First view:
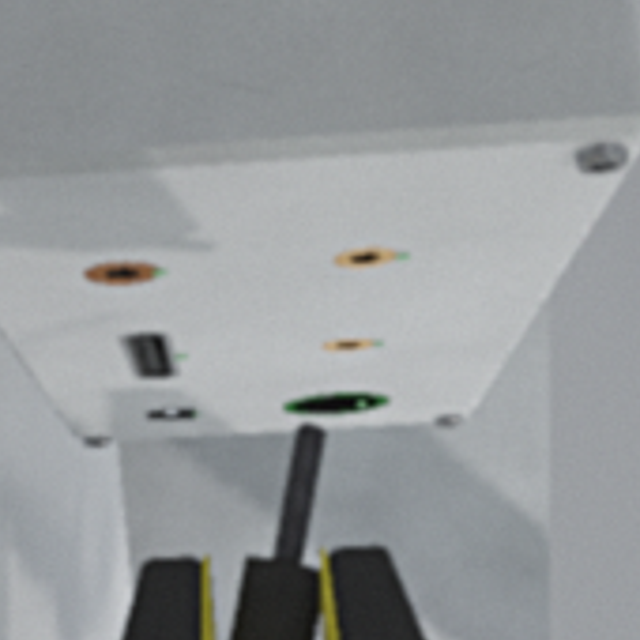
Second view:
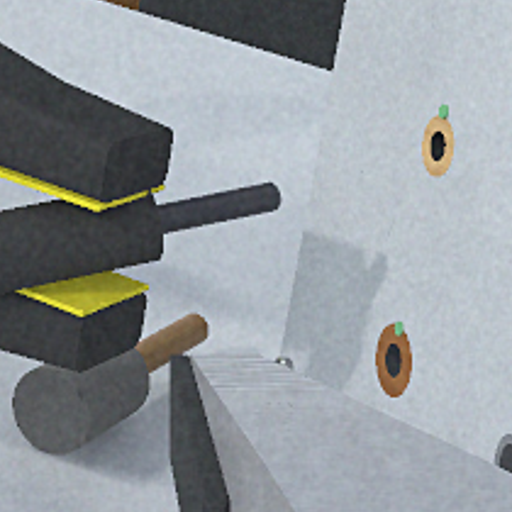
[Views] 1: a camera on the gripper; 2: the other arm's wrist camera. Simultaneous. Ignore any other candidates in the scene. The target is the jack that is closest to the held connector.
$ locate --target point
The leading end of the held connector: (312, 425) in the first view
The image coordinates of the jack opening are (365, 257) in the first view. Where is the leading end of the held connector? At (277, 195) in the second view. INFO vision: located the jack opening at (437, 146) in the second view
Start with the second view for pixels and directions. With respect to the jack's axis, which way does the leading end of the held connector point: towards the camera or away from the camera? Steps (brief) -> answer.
If it were straight, the held connector would be seen about 65° from end-on
It's seen about 71° from end-on
Its rear end leans 71 - 65 = 6° away from the camera, so its leading end points towards the camera
Answer: towards
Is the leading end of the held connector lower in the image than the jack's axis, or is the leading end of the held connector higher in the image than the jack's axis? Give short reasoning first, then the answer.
Leading end at (277, 195), jack at (437, 146)
Gap along the axis ≈ 22.1 mm
Pushed straight in, it lands at (422, 202)
Its miss has a component of 56.7 px down in the image
Scale that way ≈ 7.27 px/mm
Offset = 56.7 / 7.27 = 7.8 mm
Answer: lower
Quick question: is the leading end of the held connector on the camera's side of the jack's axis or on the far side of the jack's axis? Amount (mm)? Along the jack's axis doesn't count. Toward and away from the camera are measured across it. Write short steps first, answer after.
The second view: leading end at (277, 195), jack at (437, 146)
The first view: leading end at (312, 425), jack at (365, 257)
Let g be the gap along the axis, d the offset away from the second view's camera, and s the offset downward in the second view
s ≈ 7.8 mm
In the second view it looks 20.7 mm out along the axis: 0.87 g + 0.5 d - 0.01 s = 20.7
In the first view it looks 20.5 mm out along the axis: 0.95 g - 0.3 d + 0.06 s = 20.5
Solving: g = 22.1 mm, d = 3.1 mm
Answer: far side, 3.1 mm
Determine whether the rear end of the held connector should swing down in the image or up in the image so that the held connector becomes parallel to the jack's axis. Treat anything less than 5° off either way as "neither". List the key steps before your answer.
Leading end at (277, 195)
30 mm back along its center line: (63, 239)
If it were straight, that would be at (64, 185)
The difference has a component of 54.5 px down in the image
At about 7.72 px/mm, that's 54.5 / 7.72 = 7.1 mm
Its rear end leans asin(7.1 / 30) = 14° that way, so its leading end points up in the image
Answer: up
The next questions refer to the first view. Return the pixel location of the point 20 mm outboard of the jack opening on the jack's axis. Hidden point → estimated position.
(377, 406)
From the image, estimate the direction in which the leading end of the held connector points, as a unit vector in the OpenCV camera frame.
[0.20, -0.95, 0.23]
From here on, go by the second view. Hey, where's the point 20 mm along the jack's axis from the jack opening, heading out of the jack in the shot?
(304, 138)
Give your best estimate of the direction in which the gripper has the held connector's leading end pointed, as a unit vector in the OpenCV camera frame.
[0.96, -0.18, 0.22]
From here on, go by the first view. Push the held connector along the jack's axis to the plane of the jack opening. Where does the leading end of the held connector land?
(300, 259)
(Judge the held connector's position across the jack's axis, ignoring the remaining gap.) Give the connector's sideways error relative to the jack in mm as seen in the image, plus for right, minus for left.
-8.3 mm
